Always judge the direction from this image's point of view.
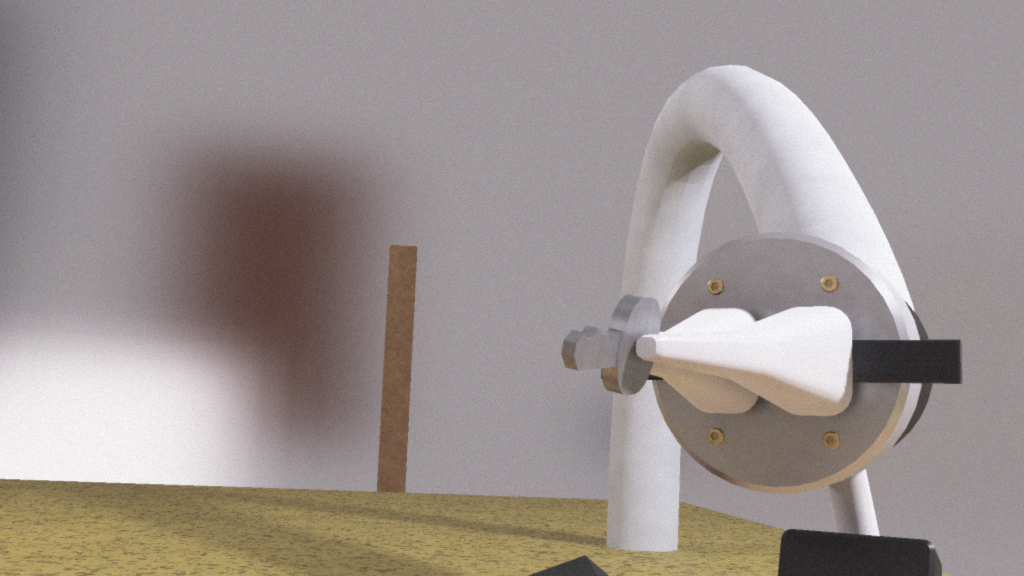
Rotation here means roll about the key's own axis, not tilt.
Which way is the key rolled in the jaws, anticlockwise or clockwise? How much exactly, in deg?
clockwise, 12 degrees
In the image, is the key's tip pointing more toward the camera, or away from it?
toward
